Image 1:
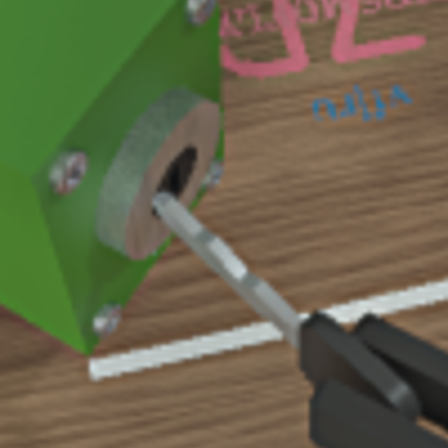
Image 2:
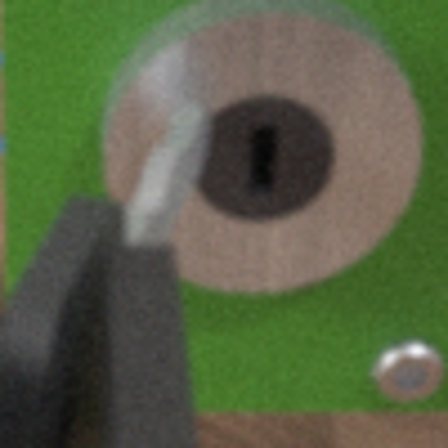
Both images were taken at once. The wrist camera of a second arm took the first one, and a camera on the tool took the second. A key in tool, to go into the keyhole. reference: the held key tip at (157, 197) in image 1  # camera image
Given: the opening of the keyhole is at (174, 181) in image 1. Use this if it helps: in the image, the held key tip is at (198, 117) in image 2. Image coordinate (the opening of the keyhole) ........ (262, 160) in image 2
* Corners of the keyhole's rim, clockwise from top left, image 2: (251, 125), (279, 125), (273, 193), (246, 193)
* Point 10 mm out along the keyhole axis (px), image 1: (231, 212)

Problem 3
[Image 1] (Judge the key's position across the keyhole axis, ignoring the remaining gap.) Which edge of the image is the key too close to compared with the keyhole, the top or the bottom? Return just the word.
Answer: bottom

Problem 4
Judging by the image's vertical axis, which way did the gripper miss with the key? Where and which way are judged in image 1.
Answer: Down

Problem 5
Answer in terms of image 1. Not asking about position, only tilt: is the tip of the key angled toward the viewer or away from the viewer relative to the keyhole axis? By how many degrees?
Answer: Away, 9°
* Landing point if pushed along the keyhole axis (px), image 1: (152, 194)

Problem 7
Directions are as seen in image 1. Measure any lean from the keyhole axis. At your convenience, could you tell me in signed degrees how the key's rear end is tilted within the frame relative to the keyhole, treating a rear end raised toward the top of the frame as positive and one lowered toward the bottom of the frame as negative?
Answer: -14°

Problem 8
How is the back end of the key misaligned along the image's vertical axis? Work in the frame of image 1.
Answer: Tilted down

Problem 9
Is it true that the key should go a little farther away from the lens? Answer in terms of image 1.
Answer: Yes

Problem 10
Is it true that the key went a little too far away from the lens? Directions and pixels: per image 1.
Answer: No

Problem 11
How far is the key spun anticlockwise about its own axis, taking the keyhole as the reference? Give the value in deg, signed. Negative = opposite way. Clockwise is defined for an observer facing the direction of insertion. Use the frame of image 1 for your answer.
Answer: 0
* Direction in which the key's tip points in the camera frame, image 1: [-0.71, -0.61, 0.35]
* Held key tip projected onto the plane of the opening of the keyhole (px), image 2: (197, 112)
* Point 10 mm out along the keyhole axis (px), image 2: (276, 222)
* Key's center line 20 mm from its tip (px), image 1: (251, 287)
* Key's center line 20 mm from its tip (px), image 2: (141, 231)

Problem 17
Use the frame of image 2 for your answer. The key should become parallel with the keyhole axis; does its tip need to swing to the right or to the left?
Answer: Left

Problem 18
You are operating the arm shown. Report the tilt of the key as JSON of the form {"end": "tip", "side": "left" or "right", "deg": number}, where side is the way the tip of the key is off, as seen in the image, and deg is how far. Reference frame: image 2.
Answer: {"end": "tip", "side": "right", "deg": 15}
